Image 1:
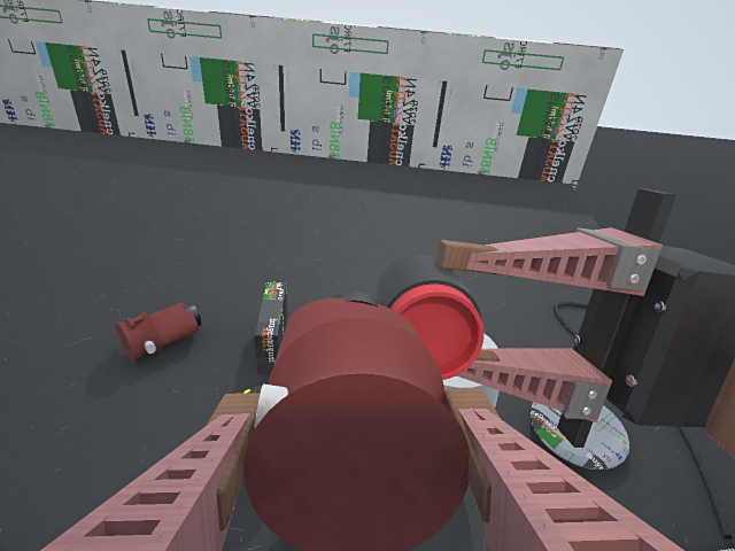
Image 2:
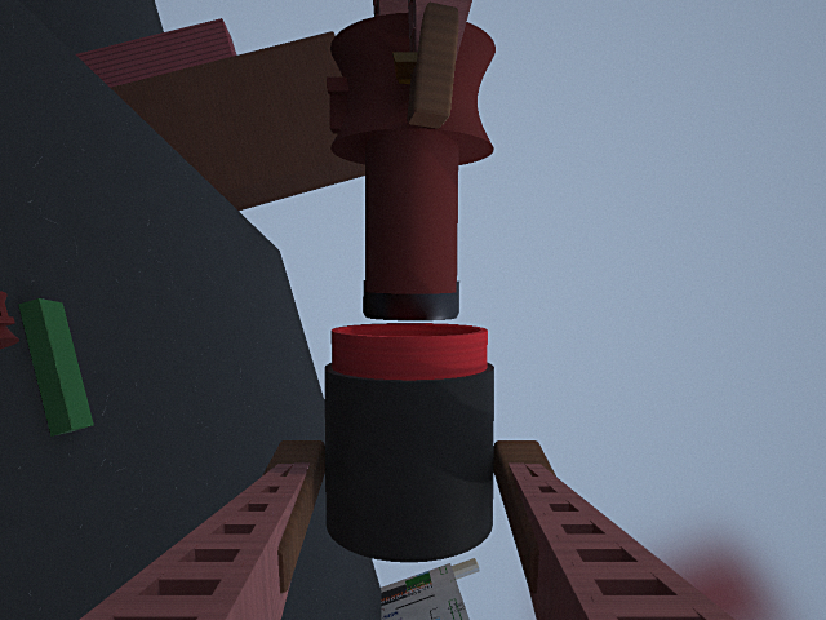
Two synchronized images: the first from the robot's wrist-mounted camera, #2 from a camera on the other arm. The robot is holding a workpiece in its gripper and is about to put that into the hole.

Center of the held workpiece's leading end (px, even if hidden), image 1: (353, 326)
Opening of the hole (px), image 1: (435, 338)
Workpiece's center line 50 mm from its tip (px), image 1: (356, 412)
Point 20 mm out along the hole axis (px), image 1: (446, 366)
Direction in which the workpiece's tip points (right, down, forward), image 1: [-0.04, -0.30, 0.95]
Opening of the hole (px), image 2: (409, 329)
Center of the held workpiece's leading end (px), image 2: (411, 317)
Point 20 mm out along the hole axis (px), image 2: (409, 237)
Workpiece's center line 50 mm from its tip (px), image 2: (412, 132)
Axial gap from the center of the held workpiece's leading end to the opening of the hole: 0.7 mm
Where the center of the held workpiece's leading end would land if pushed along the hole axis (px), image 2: (411, 319)
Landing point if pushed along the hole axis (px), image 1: (353, 325)
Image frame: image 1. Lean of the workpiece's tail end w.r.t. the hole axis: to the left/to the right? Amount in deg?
Right, 1 degree
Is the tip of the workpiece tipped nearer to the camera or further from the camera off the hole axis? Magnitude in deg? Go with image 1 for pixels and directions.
0 degrees
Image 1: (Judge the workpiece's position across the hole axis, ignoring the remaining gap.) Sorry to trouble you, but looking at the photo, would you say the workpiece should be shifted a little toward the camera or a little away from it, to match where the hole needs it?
away
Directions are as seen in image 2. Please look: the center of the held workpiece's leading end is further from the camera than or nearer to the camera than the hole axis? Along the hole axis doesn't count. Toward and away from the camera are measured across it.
Further
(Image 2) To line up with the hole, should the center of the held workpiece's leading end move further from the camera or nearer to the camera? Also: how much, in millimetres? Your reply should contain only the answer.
Nearer, 28.7 mm
